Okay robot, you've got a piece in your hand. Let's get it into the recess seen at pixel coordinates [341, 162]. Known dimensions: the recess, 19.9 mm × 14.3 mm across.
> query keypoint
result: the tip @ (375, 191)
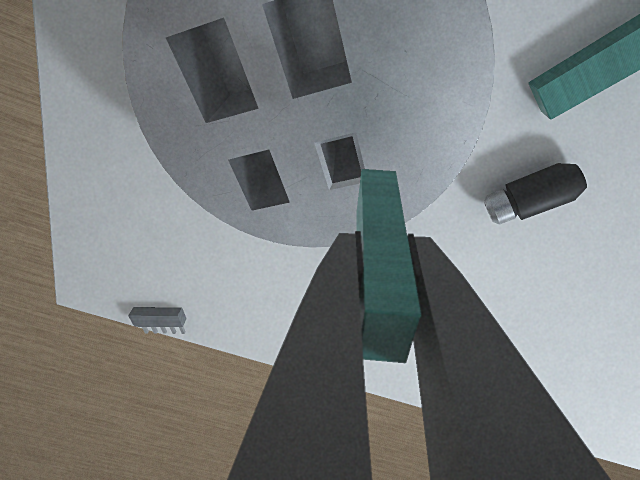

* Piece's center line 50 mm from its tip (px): (382, 288)
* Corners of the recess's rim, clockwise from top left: (319, 145), (352, 137), (362, 178), (332, 185)
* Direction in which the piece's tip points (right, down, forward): [0.07, -0.60, 0.79]
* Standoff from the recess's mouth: 31.0 mm
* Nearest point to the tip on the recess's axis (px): (339, 199)
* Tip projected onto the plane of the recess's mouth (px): (372, 154)
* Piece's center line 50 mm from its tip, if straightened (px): (383, 287)

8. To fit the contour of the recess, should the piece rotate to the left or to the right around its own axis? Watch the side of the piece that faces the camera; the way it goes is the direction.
Left

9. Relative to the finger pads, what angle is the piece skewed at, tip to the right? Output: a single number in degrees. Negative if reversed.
3

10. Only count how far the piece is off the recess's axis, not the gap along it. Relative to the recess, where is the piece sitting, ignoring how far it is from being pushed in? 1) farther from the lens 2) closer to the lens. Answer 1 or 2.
2

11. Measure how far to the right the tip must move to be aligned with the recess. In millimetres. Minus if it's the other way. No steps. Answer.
-13.3

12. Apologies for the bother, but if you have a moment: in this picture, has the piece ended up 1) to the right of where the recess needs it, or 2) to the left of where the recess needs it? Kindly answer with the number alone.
1
